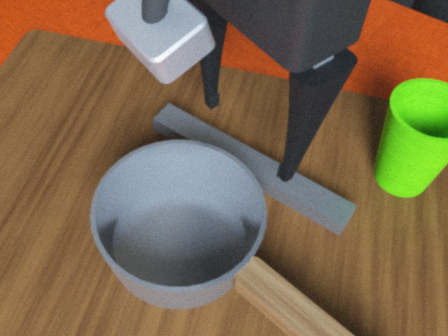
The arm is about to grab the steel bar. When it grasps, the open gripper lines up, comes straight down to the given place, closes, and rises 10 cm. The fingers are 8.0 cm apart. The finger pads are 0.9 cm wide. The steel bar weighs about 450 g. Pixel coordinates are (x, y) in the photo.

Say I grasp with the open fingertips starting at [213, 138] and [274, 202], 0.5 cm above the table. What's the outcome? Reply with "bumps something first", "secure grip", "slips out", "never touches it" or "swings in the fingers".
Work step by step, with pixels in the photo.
Way in: a finger hits the steel bar at [208, 133].
Answer: bumps something first
